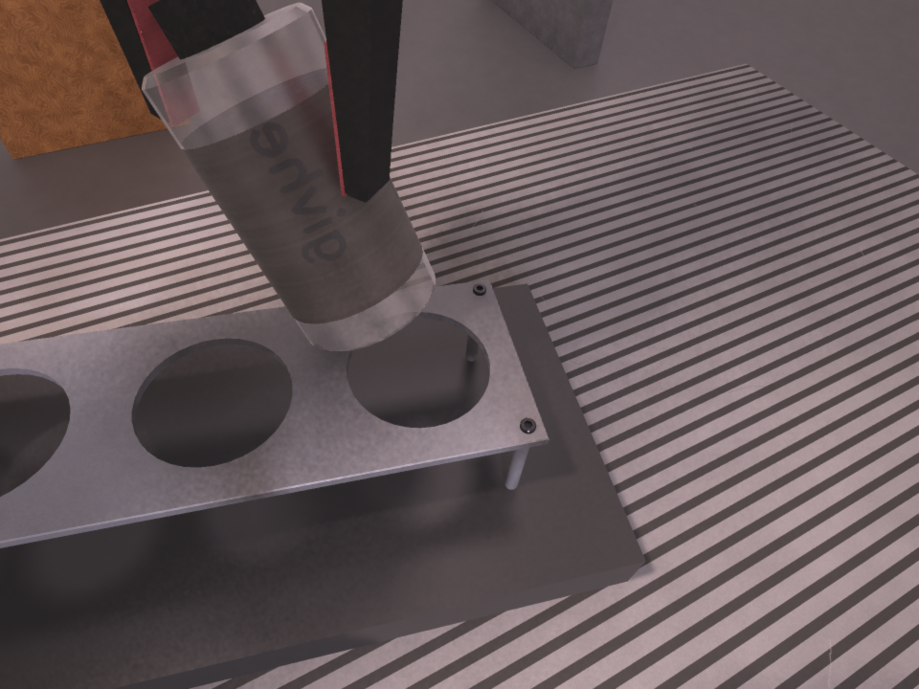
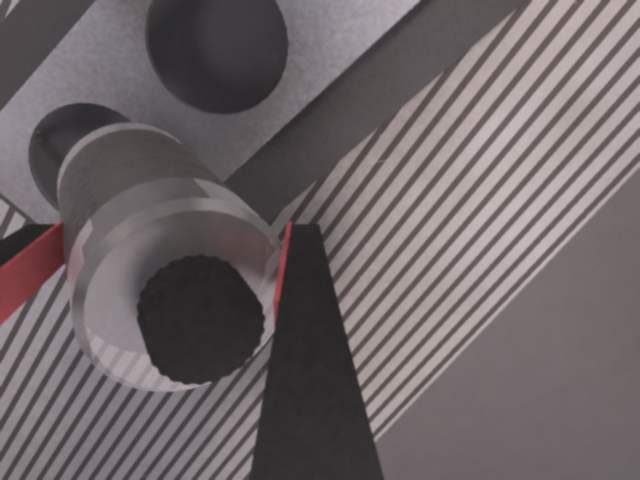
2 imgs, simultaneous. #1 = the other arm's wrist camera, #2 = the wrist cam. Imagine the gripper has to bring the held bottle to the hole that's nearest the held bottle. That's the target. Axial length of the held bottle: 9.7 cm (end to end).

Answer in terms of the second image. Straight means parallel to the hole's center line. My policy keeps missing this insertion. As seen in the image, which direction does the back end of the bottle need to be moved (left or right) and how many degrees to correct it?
Left, 27 degrees

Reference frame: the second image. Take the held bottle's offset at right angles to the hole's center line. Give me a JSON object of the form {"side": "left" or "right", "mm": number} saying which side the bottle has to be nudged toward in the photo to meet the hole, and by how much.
{"side": "left", "mm": 19.2}

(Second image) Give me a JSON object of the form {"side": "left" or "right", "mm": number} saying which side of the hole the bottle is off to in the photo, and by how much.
{"side": "right", "mm": 19.2}

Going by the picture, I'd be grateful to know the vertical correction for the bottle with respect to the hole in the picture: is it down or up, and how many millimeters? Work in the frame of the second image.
Up, 2.3 mm

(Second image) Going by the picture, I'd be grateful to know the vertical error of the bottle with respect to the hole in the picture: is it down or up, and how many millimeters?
Down, 2.3 mm
